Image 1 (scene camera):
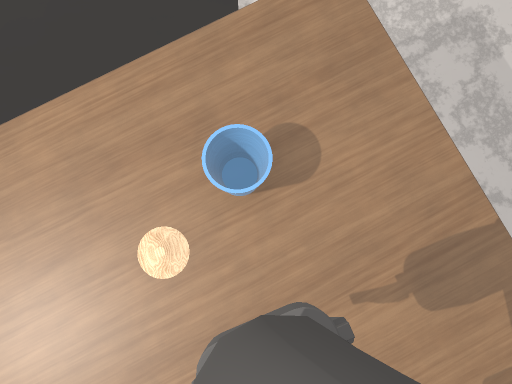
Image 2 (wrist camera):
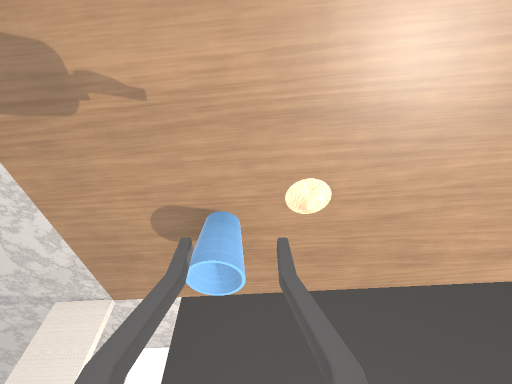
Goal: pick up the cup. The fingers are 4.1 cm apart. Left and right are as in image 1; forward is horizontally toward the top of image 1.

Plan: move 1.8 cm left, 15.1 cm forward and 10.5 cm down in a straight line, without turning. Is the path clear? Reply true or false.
false
